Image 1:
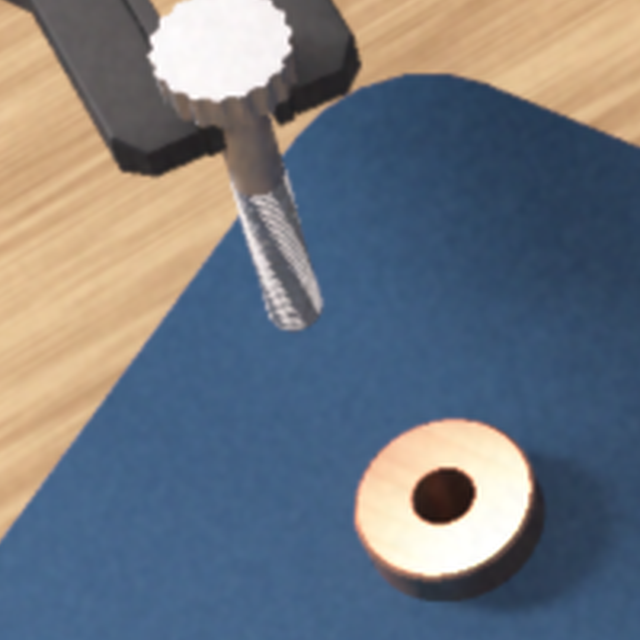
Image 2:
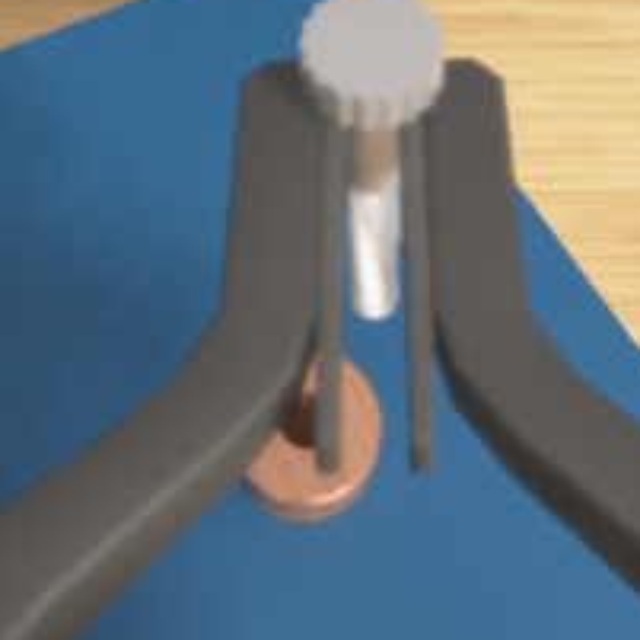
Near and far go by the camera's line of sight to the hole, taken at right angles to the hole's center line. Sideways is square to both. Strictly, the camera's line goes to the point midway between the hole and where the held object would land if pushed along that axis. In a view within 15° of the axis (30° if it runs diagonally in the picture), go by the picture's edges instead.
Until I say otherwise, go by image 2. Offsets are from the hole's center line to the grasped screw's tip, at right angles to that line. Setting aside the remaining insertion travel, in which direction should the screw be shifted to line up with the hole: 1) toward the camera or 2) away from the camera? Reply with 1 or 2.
2
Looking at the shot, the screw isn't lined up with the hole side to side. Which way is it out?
Right
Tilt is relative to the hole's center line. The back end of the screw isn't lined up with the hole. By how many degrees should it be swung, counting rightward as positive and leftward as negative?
+6.4°
